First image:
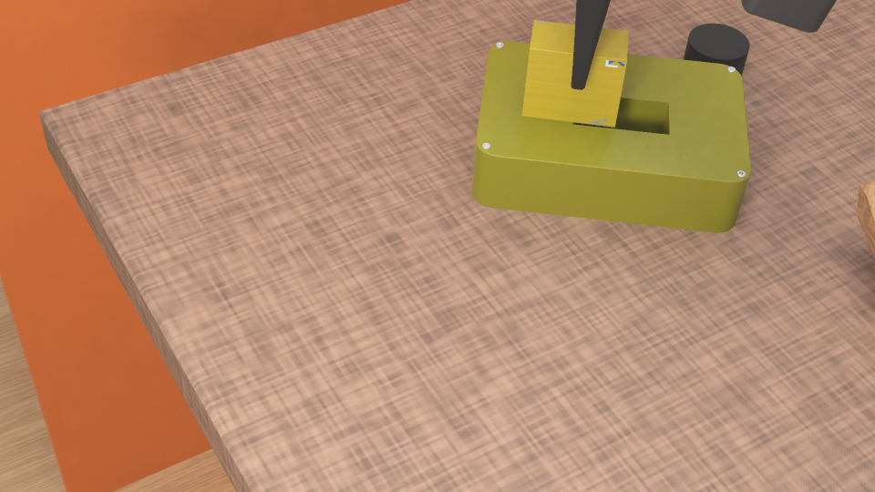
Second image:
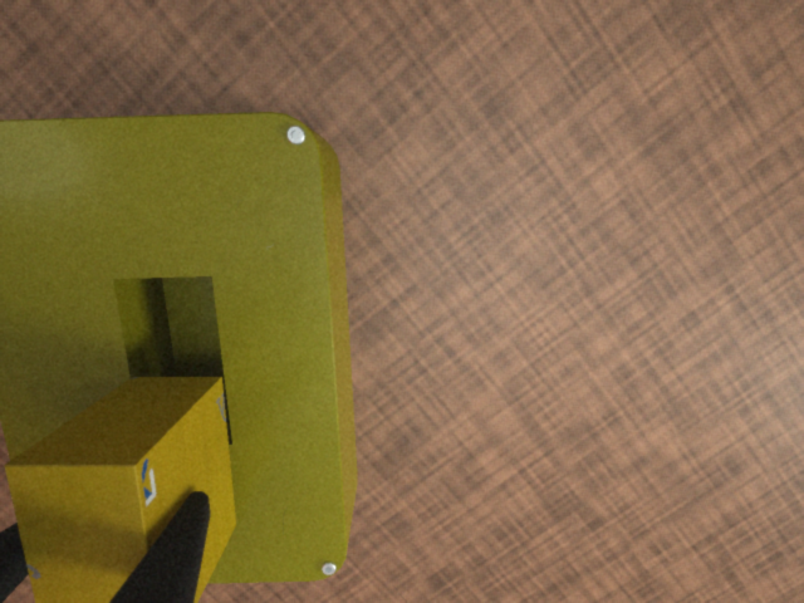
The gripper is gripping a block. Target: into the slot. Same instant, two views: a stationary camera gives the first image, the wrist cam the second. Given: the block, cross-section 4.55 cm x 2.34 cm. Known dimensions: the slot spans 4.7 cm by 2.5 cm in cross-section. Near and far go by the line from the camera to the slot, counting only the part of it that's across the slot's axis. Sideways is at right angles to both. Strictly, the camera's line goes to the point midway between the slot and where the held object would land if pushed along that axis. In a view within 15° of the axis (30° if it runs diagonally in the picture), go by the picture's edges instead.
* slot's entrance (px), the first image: (621, 113)
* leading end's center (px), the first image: (569, 107)
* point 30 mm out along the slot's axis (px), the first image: (631, 64)
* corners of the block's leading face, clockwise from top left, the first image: (526, 87), (616, 97), (614, 127), (521, 116)
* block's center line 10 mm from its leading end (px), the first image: (572, 91)
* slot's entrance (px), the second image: (175, 365)
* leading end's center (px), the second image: (187, 453)
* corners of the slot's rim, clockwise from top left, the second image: (113, 279), (211, 276), (232, 444), (142, 447)
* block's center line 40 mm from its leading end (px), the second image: (91, 569)
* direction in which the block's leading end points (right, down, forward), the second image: [0.00, -0.23, 0.97]
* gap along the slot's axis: 0.3 mm
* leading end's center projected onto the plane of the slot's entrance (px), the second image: (187, 452)
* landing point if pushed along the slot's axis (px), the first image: (569, 107)

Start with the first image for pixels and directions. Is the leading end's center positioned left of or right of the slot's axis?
left

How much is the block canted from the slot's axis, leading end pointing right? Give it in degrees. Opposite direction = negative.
0

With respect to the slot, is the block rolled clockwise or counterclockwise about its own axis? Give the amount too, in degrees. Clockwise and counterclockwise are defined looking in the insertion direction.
clockwise, 2°

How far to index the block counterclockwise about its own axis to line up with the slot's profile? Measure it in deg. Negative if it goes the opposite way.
2
